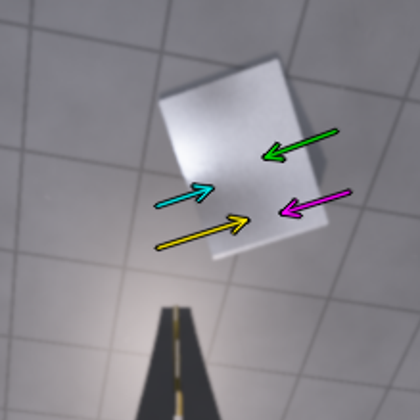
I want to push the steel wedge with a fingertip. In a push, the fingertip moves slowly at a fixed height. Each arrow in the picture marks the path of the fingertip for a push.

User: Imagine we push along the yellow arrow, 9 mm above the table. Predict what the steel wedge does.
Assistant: It slides, and turns counterclockwise by about 25° (seen from above).
